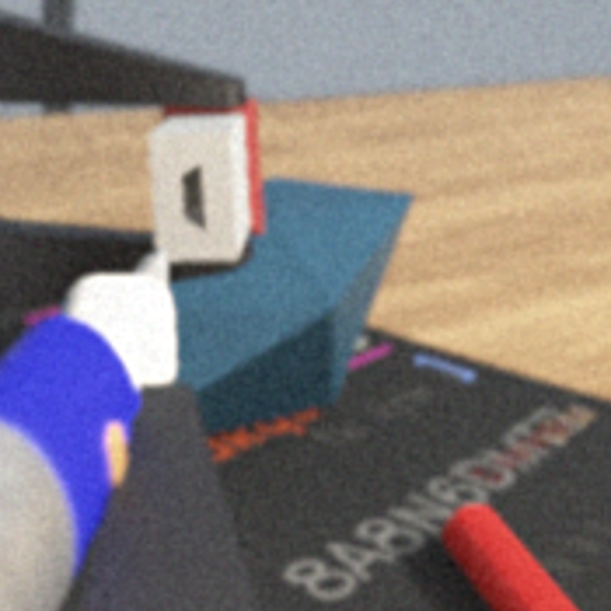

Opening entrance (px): (193, 197)
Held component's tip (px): (158, 281)
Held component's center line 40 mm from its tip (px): (39, 455)
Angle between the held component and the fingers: 14°
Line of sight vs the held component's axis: 18°
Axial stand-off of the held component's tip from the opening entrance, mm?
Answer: Hard to tell when looking along the axis: roughly 18 to 33 mm. A side view would settle it.
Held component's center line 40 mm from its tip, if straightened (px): (52, 457)
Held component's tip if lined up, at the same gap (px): (151, 259)
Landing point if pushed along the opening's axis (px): (198, 215)
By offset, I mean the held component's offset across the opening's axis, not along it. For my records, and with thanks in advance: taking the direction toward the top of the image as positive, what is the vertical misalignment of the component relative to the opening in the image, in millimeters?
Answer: -2.0 mm
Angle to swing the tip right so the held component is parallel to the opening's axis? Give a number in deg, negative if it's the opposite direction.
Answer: -1
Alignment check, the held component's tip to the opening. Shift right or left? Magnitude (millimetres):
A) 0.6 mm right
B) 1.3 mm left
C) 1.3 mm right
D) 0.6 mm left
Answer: D
